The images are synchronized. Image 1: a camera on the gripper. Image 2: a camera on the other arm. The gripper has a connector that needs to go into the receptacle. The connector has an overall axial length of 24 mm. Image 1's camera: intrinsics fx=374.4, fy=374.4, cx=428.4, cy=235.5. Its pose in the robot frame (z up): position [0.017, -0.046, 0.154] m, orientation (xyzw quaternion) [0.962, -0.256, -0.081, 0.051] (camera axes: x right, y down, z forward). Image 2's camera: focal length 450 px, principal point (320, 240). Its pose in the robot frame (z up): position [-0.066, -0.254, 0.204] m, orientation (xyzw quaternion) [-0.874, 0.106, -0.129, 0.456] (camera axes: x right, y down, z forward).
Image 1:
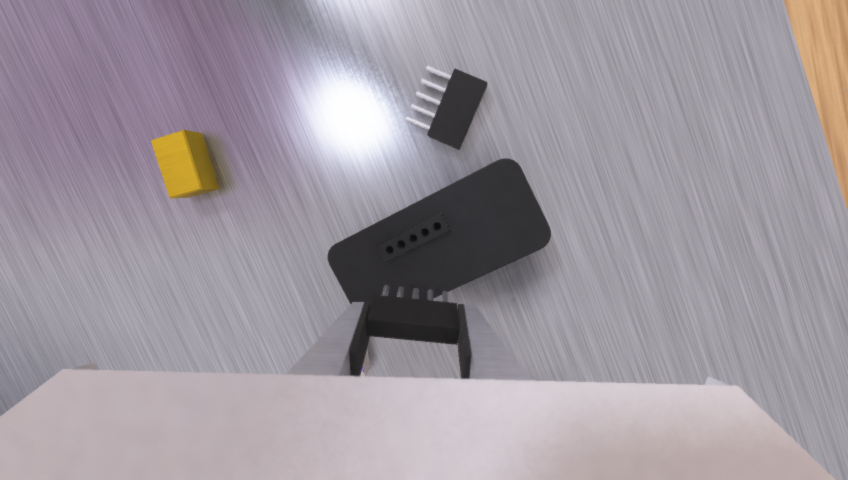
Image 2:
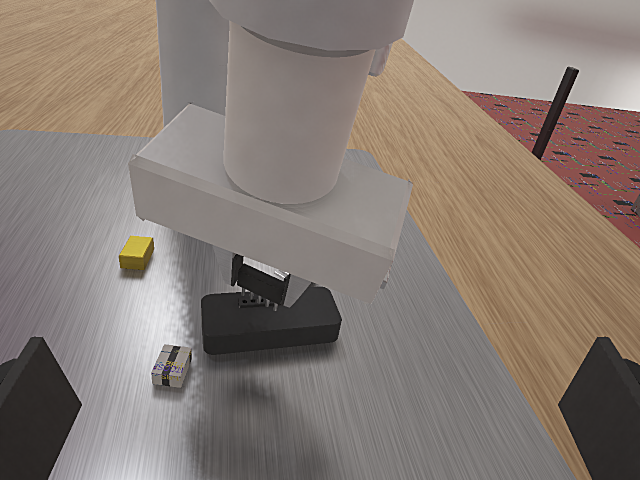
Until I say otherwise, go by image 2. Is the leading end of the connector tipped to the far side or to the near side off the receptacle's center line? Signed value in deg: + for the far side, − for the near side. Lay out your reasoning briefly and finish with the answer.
If it were straight, the connector would be seen about 48° from end-on
It's seen about 33° from end-on
Its tail end leans 48 - 33 = 15° to the near side, so its leading end points to the far side
So: +15

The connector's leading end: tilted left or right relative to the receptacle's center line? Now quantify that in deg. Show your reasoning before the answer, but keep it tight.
Leading end at (259, 301)
20 mm back along its center line: (262, 281)
If it were straight, that would be at (261, 274)
The difference has a component of 2.0 px right
At about 1.88 px/mm, that's 2.0 / 1.88 = 1.1 mm
Its tail end leans asin(1.1 / 20) = 3° that way, so its leading end points left
So: Left, 3 degrees

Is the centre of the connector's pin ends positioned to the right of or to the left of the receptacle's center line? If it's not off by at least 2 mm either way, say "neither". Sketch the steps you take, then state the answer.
Leading end at (259, 301), receptacle at (261, 300)
Gap along the axis ≈ 13.1 mm
Pushed straight in, it lands at (257, 318)
Its miss has a component of 2.3 px left
Scale that way ≈ 1.69 px/mm
Offset = 2.3 / 1.69 = 1.4 mm
So: neither

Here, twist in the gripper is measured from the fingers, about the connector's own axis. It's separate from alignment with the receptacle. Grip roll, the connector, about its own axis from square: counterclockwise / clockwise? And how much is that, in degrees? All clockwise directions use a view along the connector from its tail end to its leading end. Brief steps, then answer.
Across its leading end, its midline runs from (241, 293) to (276, 310)
Square in the fingers, that would run from (240, 295) to (277, 308)
So it's rolled about 5° clockwise
So: Clockwise, 5 degrees

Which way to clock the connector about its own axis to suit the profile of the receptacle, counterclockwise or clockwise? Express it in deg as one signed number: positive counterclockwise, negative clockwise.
+35

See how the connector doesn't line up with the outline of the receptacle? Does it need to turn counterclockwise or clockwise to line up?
counterclockwise

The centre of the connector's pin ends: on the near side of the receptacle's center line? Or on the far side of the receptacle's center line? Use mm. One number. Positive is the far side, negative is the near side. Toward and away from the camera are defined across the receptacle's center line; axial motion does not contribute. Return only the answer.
-16.4
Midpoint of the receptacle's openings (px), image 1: (412, 238)
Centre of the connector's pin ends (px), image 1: (415, 290)
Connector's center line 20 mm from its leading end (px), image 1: (413, 324)
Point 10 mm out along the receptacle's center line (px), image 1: (408, 242)
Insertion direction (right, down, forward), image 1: [0.13, -0.14, 0.98]
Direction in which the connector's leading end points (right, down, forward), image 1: [0.01, -0.36, 0.93]
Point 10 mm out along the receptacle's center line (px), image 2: (262, 287)
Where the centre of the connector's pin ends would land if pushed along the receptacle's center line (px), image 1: (421, 280)

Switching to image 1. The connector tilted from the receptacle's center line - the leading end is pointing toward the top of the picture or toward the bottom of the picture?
Up

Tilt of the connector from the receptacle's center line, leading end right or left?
Left
